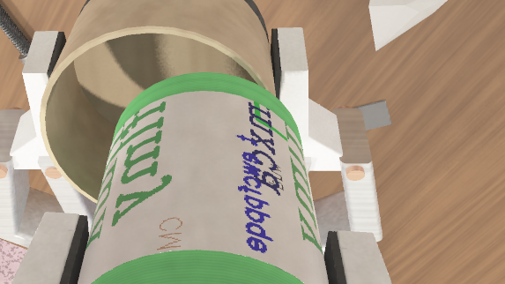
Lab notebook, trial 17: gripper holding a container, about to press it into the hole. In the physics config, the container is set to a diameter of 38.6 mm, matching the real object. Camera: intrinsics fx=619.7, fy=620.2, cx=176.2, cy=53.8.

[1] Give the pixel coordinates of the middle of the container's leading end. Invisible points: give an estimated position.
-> [206, 146]
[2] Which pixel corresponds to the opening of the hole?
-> [158, 134]
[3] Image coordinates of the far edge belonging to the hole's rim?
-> [152, 217]
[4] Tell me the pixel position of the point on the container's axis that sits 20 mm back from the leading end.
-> [204, 215]
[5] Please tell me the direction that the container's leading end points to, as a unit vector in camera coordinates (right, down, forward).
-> [0.06, -0.49, 0.87]
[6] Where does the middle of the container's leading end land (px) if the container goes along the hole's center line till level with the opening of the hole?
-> [206, 145]
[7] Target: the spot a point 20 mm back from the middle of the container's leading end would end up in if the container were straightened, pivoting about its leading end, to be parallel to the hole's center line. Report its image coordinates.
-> [203, 216]
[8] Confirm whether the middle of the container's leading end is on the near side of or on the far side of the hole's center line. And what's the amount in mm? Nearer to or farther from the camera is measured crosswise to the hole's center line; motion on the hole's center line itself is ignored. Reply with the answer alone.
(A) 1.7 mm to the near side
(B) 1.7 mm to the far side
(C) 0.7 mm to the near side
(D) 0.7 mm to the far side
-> B
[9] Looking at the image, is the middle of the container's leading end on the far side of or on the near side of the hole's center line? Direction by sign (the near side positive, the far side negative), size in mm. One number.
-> -1.7
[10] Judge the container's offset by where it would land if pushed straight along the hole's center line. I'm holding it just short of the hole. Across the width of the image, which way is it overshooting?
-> To the right.
